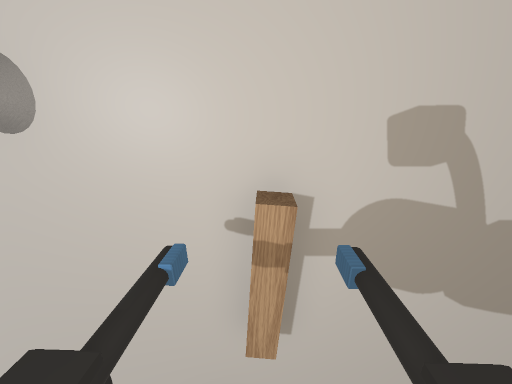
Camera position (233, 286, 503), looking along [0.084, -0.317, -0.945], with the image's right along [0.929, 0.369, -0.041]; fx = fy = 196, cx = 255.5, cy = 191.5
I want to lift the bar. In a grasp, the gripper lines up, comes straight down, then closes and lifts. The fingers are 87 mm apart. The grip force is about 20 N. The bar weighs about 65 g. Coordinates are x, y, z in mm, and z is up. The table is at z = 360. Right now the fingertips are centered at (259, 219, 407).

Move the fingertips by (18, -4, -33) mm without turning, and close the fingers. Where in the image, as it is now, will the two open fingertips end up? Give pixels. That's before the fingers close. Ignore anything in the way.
(224, 237) and (339, 238)

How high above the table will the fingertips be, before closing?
14 mm

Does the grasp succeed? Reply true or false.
true
